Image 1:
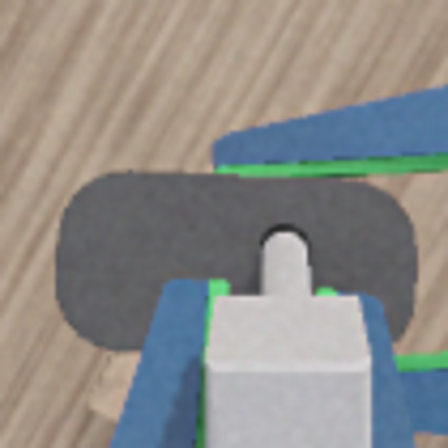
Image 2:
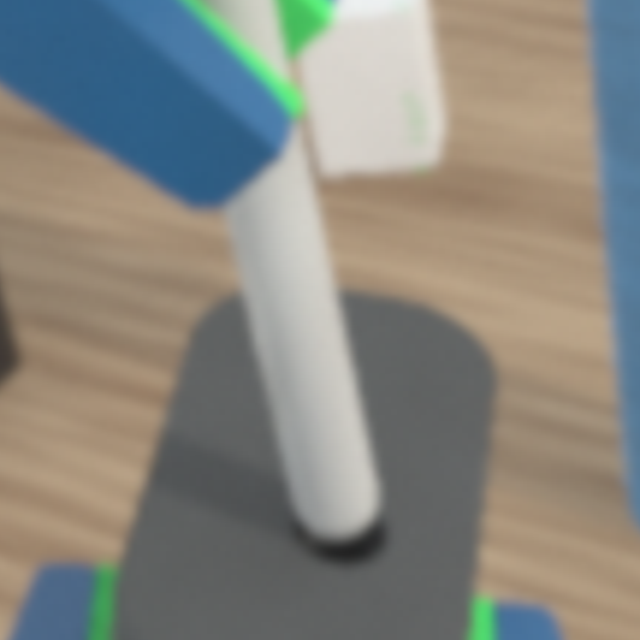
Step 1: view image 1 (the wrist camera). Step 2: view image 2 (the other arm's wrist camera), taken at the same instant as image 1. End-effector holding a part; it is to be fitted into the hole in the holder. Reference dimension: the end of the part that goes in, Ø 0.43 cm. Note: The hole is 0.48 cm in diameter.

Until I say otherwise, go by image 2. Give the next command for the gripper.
Tilt the part's tail end 16° to the right, pivoting on its tip. Then push it straight in.
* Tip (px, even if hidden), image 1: (284, 248)
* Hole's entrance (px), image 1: (284, 250)
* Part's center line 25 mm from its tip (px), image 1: (286, 320)
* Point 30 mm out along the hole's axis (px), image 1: (292, 232)
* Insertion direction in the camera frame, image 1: [0.07, 0.13, 0.99]
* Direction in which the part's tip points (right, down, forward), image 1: [0.09, -0.15, 0.98]
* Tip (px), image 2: (342, 528)
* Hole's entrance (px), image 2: (340, 530)
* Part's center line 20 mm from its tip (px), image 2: (269, 203)
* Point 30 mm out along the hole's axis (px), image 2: (414, 20)
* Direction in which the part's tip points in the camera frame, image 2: [0.23, 0.81, 0.53]
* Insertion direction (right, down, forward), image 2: [-0.05, 0.80, 0.60]
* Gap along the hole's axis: 0.2 mm
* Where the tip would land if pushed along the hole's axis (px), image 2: (342, 531)
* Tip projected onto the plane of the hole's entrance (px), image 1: (284, 249)
